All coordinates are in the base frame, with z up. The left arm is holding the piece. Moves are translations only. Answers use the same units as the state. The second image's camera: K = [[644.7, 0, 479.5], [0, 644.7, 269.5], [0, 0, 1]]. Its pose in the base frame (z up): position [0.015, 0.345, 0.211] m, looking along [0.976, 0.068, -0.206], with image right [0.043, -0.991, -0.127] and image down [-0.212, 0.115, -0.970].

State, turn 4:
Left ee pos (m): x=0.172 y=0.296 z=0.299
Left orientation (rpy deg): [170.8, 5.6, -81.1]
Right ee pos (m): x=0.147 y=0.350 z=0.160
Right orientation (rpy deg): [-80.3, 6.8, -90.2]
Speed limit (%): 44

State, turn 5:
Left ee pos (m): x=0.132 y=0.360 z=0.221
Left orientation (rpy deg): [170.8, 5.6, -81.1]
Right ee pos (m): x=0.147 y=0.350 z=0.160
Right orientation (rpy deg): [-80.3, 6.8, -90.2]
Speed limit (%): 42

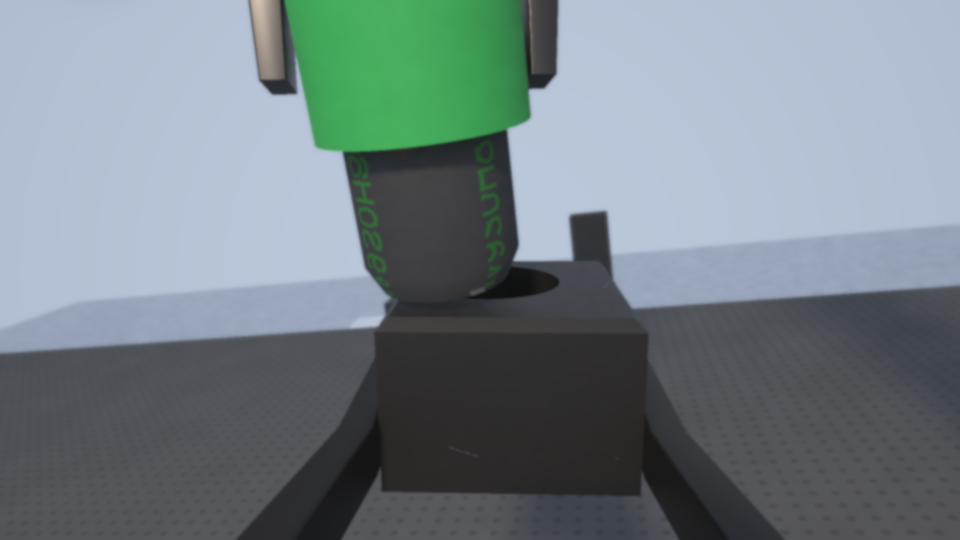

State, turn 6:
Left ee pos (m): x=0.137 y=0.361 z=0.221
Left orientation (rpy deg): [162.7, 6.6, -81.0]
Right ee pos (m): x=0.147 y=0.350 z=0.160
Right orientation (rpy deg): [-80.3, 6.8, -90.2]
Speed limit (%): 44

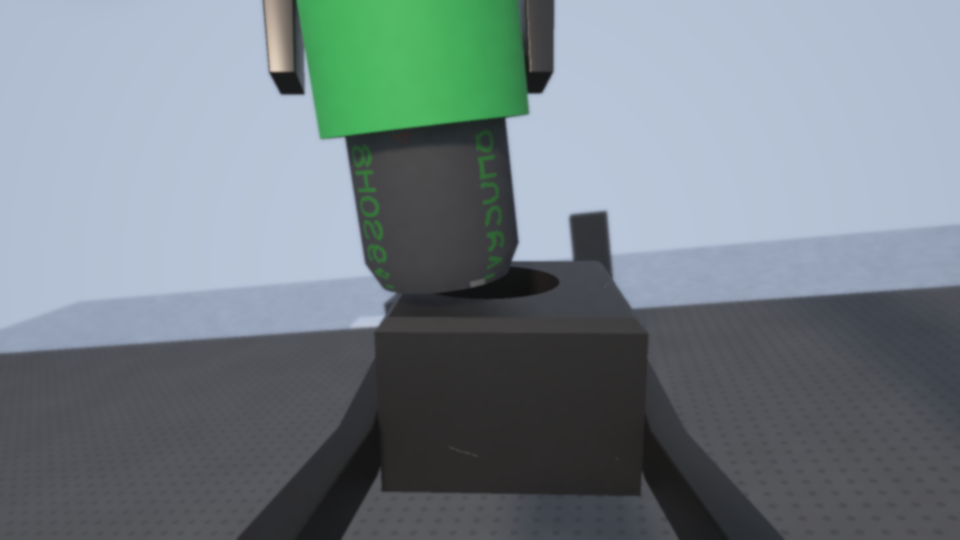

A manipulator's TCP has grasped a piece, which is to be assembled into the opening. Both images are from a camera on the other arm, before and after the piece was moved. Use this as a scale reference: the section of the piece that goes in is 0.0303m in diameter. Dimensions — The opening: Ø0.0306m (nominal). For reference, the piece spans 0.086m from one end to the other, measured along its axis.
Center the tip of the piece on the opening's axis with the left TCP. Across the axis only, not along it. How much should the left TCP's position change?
x=0.012 y=-0.008 z=-0.001
